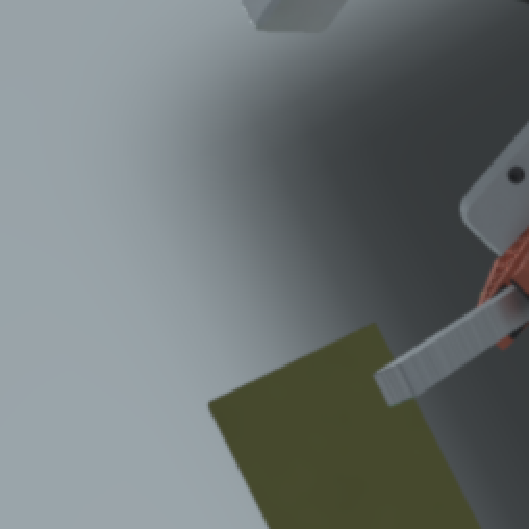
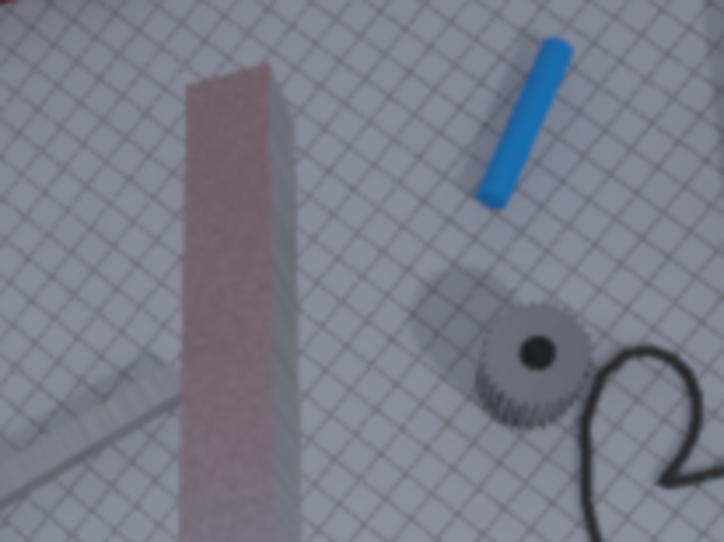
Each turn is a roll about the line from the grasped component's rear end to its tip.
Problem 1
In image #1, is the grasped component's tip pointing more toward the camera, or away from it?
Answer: toward
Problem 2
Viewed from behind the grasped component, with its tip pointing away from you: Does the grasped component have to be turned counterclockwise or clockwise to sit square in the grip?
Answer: clockwise
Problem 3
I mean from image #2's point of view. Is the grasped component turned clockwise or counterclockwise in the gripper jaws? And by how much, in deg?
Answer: counterclockwise, 19 deg
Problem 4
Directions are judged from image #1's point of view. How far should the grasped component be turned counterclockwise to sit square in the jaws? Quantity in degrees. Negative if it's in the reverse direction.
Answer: 19
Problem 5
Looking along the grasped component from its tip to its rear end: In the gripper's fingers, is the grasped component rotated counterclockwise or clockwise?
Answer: clockwise
